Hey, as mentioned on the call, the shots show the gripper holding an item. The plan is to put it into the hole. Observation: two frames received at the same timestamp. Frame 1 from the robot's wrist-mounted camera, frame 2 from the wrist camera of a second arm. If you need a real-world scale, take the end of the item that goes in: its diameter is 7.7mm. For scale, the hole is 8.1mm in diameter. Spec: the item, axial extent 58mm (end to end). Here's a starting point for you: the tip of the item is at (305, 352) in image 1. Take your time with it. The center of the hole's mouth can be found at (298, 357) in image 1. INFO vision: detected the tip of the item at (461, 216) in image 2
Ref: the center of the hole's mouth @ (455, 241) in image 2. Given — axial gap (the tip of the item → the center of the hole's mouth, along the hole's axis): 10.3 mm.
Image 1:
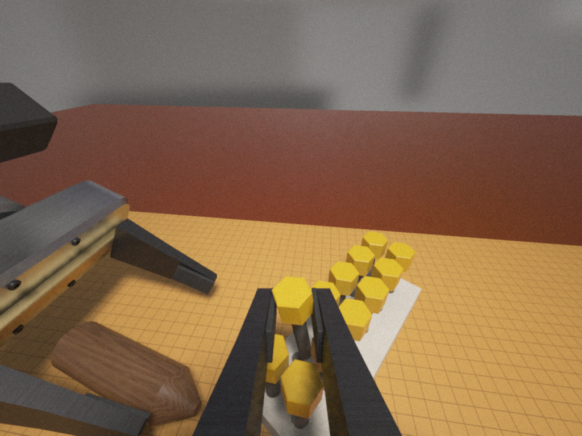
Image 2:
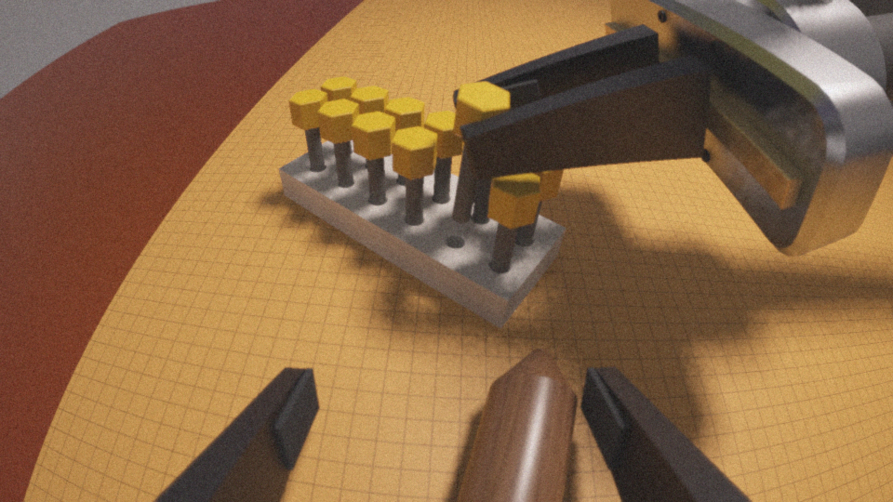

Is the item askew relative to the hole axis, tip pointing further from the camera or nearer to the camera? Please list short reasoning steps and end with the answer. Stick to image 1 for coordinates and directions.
If it were straight, the item would be seen about 27° from end-on
It's seen about 25° from end-on
Its top leans 27 - 25 = 2° nearer to the camera, so its tip points further from the camera
So: further
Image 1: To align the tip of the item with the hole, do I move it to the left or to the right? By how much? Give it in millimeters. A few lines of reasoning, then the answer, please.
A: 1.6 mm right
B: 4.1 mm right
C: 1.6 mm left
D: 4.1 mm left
Tip at (305, 352), hole at (298, 357)
Gap along the axis ≈ 10.3 mm
Pushed straight in, it lands at (305, 361)
Its miss has a component of 6.7 px to the right
Scale that way ≈ 1.64 px/mm
Offset = 6.7 / 1.64 = 4.1 mm
So: D
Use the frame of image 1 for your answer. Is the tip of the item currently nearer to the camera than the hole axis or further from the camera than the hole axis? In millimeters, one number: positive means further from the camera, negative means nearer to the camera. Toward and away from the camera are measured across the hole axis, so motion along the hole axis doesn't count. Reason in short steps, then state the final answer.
Image 1: tip at (305, 352), hole at (298, 357)
Image 2: tip at (461, 216), hole at (455, 241)
Let g be the gap along the axis, d the offset away from image 1's camera, and s the offset to the right in image 1
s ≈ 4.1 mm
In image 1 it looks 2.8 mm out along the axis: 0.44 g + 0.9 d - 0.02 s = 2.8
In image 2 it looks 10.4 mm out along the axis: 0.73 g - 0.06 d + 0.68 s = 10.4
Solving: g = 10.3 mm, d = -1.8 mm
So: -1.8
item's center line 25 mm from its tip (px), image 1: (300, 330)
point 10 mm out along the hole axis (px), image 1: (298, 349)
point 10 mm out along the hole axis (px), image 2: (456, 223)
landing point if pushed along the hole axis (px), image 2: (459, 234)
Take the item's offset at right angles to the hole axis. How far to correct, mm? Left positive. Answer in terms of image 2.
1.5 mm
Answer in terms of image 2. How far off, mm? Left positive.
-1.5 mm
